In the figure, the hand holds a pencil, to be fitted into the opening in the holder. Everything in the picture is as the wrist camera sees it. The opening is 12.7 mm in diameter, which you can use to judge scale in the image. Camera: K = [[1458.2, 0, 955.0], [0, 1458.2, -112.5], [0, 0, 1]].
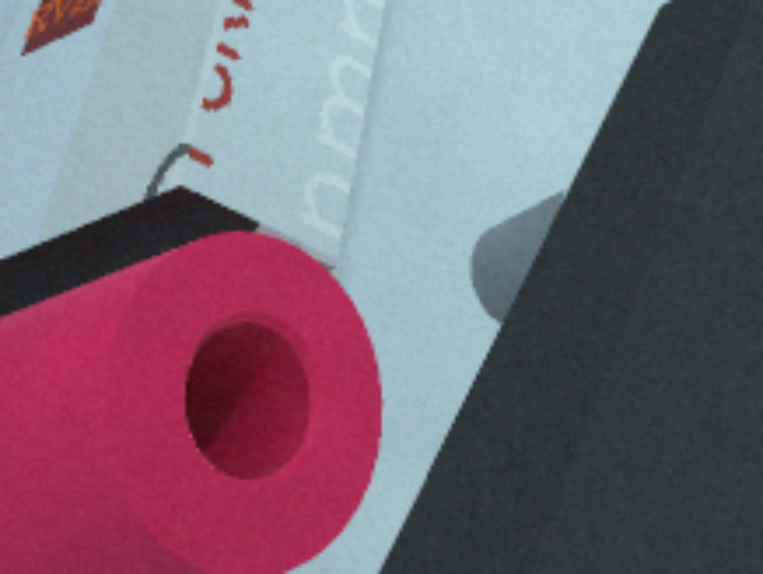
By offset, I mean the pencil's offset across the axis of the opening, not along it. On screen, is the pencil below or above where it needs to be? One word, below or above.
above

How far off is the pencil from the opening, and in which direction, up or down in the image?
2.1 mm up

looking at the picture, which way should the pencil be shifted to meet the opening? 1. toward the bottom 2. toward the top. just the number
1

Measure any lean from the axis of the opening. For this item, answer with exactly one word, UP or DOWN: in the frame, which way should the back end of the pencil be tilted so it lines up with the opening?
DOWN

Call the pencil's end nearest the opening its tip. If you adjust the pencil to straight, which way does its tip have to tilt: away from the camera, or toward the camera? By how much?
Toward the camera, 10 degrees

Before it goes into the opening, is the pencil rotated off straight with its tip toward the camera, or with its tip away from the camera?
It's rotated with its tip away from the camera.

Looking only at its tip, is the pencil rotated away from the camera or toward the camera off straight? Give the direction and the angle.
Away from the camera, 10°

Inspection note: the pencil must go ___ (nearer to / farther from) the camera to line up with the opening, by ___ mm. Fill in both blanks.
Farther from, 3.1 mm
